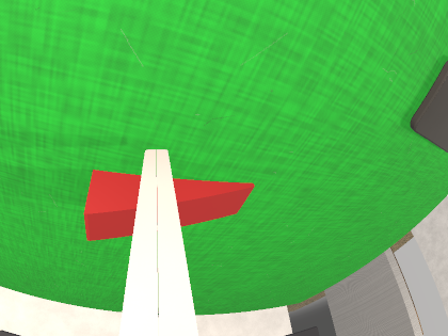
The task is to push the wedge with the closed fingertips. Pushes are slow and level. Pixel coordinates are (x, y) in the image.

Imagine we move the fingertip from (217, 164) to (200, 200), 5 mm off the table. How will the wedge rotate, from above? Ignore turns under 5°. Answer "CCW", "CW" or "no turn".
CW
